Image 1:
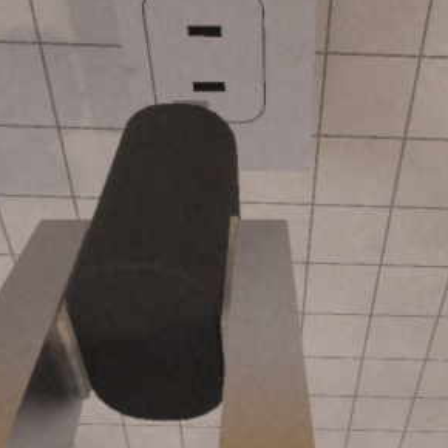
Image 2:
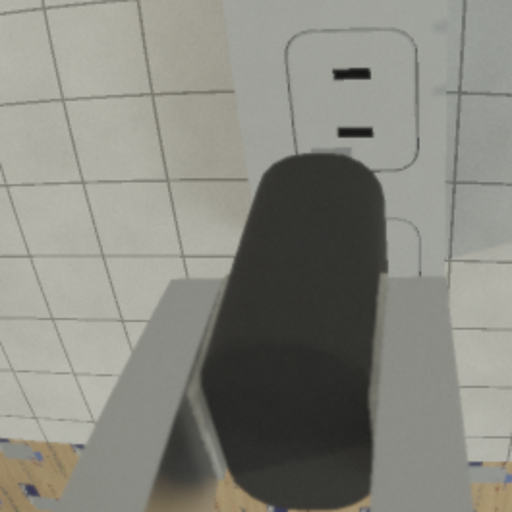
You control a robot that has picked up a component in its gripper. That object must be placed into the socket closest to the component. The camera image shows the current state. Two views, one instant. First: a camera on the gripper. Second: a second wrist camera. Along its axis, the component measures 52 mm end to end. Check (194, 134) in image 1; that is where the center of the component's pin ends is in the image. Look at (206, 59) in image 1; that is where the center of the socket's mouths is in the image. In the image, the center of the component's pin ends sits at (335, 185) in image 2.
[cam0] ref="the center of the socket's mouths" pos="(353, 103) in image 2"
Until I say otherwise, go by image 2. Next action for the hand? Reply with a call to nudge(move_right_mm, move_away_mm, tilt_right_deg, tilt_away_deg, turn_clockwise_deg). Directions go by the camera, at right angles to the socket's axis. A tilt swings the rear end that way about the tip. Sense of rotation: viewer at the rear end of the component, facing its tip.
nudge(0.3, 0.1, 0, 0, 0)
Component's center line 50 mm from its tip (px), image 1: (152, 345)
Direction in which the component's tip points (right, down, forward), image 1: [0.01, -0.67, 0.74]
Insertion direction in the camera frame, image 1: [0.00, -0.67, 0.74]
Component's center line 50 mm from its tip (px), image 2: (294, 428)
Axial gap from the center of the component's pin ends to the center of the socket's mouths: 30.6 mm
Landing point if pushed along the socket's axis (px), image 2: (352, 103)
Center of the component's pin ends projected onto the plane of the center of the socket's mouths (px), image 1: (208, 60)
